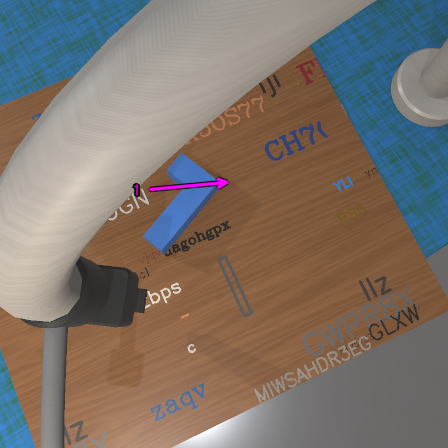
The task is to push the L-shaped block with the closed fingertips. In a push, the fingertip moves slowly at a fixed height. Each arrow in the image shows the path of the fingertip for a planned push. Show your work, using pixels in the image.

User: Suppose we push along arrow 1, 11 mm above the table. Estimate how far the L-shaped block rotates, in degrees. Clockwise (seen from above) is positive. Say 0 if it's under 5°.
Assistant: Center of mass: (182, 202)
Path: (150, 189) to (226, 182)
Looking along the push, its line passes 20 mm left of the center of mass.
Pushing on the left turns it clockwise.
Answer: 58
